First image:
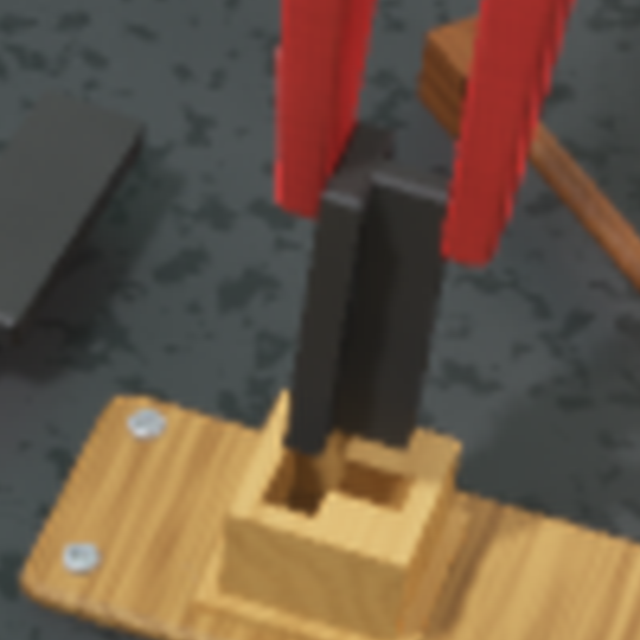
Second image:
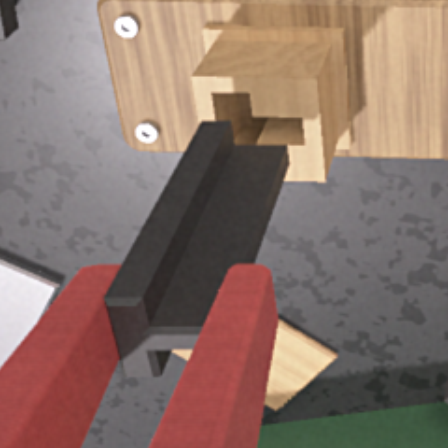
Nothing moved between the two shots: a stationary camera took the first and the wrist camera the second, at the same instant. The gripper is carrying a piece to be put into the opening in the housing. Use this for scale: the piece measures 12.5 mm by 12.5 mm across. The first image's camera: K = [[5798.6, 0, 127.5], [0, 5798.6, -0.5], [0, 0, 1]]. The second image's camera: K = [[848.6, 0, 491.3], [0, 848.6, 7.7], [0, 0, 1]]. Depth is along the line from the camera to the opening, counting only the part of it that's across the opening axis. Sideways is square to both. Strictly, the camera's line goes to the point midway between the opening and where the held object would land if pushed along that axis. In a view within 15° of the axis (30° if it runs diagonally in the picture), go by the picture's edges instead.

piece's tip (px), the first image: [353, 429]
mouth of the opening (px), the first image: [344, 476]
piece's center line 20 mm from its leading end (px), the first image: [376, 293]
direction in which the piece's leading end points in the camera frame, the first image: [-0.09, 0.74, 0.66]
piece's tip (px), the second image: [249, 151]
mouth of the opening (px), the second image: [260, 130]
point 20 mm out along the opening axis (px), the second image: [222, 210]
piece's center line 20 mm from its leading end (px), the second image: [210, 239]
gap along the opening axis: 7 mm
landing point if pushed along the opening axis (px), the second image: [260, 127]
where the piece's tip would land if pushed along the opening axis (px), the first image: [347, 473]
